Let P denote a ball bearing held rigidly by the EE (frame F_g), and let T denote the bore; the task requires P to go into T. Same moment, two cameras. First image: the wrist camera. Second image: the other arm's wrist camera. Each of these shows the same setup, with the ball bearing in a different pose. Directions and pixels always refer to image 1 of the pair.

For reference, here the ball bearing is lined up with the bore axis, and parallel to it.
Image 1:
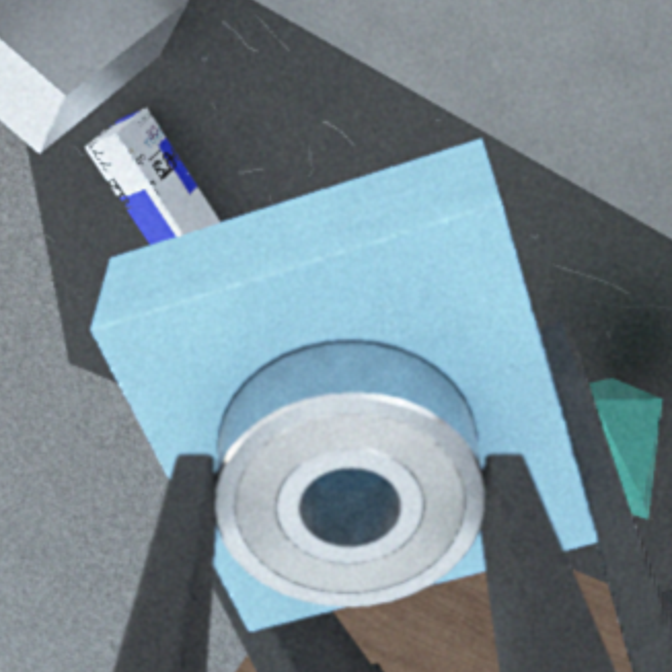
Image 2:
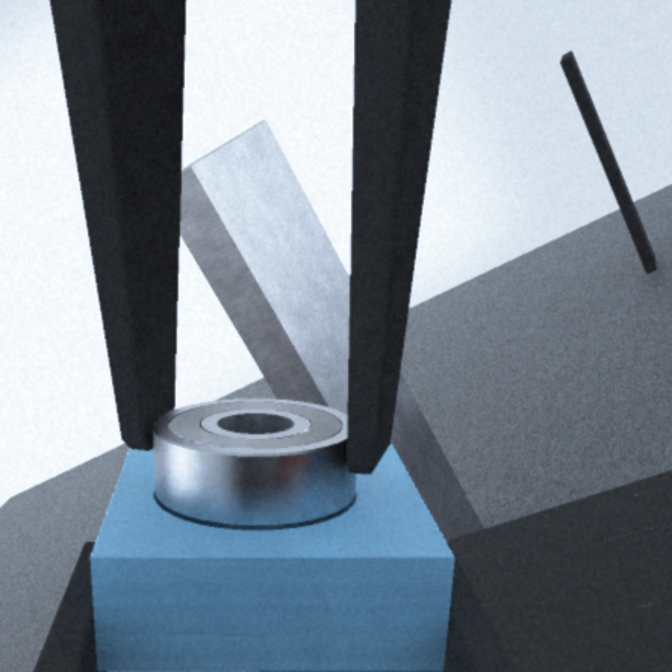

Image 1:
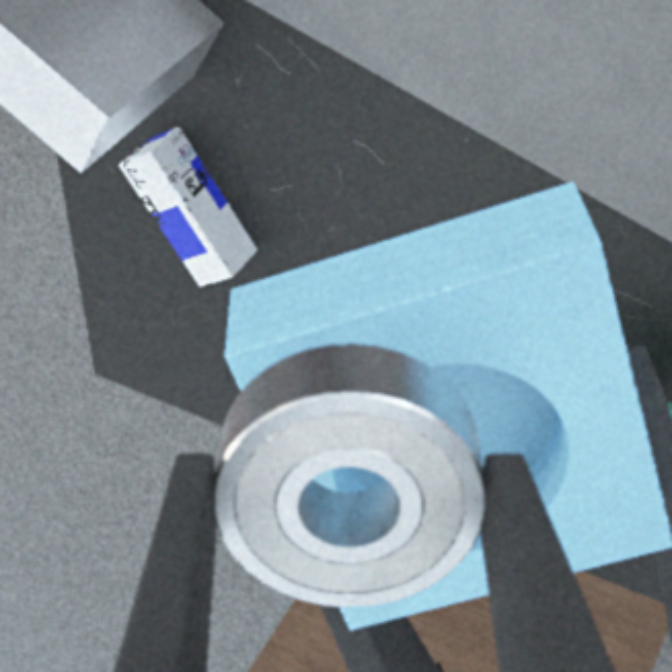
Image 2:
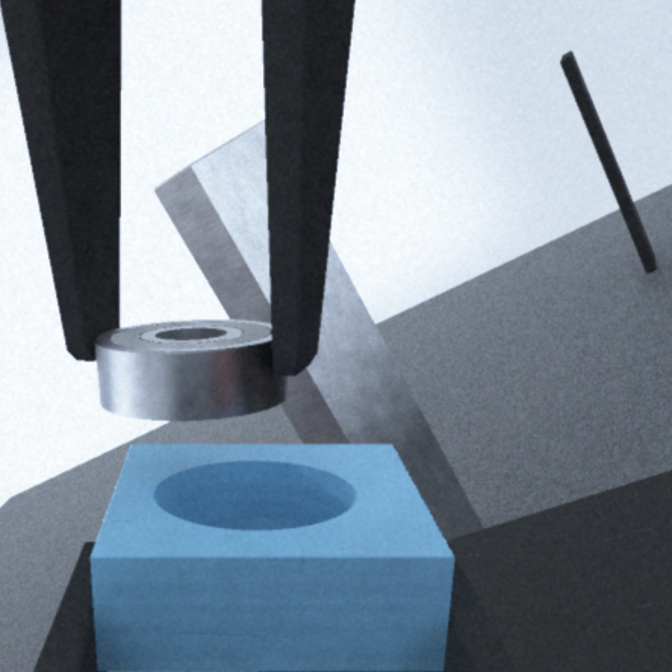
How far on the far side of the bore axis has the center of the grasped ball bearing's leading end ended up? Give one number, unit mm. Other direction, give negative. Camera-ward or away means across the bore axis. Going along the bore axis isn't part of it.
-11.6
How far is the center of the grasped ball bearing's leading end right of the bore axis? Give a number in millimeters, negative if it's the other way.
-12.0
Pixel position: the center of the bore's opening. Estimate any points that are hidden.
(450, 463)
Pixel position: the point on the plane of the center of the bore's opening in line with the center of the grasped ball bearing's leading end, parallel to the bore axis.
(346, 400)
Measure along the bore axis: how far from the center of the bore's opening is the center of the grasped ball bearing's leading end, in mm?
11.1 mm

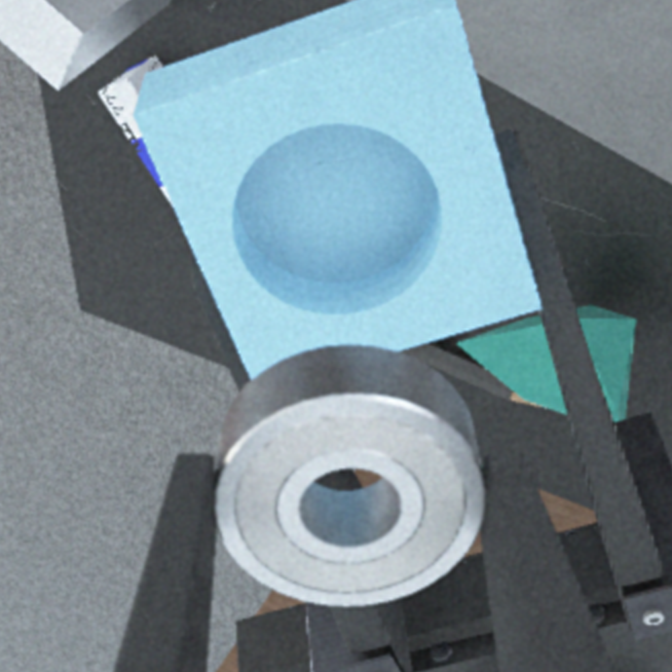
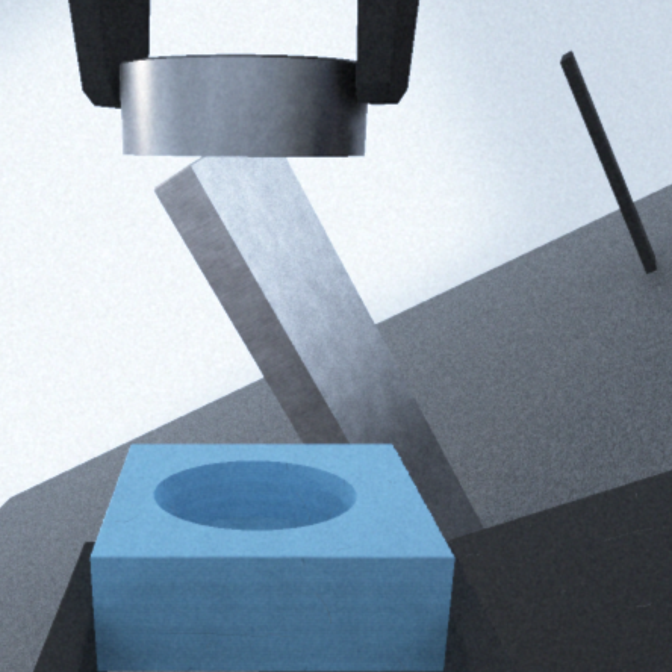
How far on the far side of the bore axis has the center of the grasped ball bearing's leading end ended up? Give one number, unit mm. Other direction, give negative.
+6.4
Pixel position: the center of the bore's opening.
(337, 223)
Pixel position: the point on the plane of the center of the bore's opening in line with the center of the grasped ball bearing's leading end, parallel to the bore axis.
(337, 263)
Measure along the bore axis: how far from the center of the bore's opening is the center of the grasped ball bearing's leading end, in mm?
46.6 mm

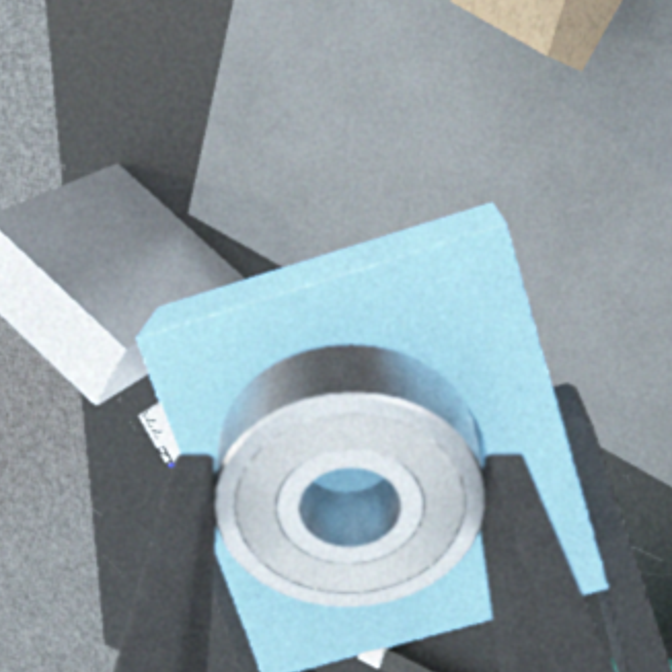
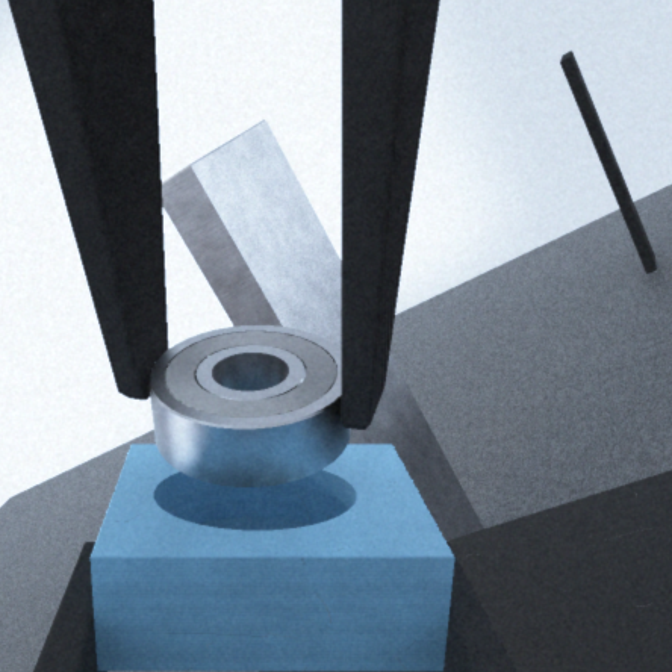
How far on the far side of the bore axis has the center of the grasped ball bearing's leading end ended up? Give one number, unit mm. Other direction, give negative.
-5.5
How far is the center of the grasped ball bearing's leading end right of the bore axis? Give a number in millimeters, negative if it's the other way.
-2.2
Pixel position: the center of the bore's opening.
(365, 473)
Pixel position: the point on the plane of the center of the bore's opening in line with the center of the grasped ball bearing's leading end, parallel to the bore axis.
(348, 431)
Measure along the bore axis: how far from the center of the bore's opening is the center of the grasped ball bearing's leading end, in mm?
8.1 mm
